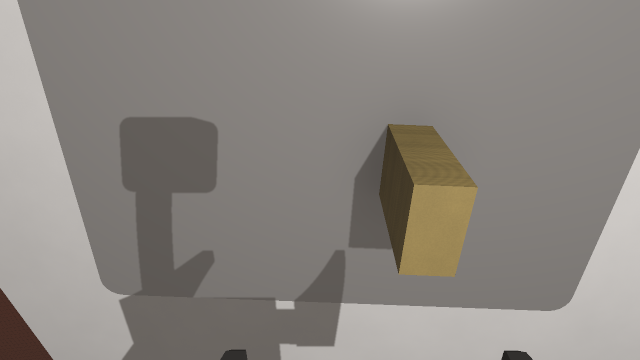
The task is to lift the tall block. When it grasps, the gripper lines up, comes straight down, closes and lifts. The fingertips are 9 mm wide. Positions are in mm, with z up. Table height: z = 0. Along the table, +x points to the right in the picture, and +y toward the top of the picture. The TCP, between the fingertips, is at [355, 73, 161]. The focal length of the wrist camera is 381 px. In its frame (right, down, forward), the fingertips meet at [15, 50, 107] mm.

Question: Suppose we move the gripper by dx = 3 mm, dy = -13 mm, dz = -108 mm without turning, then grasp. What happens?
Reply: A finger hits the tall block on the way in.
